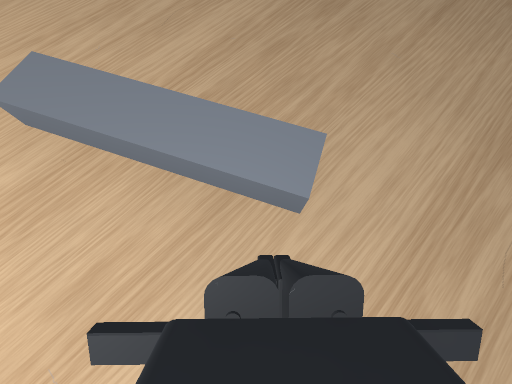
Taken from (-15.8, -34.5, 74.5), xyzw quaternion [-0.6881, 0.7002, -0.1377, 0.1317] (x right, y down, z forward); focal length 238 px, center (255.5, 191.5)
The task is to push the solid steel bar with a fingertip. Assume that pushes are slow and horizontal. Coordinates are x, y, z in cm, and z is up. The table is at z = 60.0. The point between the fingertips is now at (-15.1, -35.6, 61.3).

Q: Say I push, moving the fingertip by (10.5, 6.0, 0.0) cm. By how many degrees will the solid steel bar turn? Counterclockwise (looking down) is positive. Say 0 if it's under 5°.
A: 23

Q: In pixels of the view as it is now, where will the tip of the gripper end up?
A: (179, 114)

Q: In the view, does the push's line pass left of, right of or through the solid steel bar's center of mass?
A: Right of it

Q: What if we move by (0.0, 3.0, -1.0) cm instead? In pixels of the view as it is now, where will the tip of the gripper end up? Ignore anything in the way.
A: (219, 274)

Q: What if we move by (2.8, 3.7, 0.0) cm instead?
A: (207, 223)
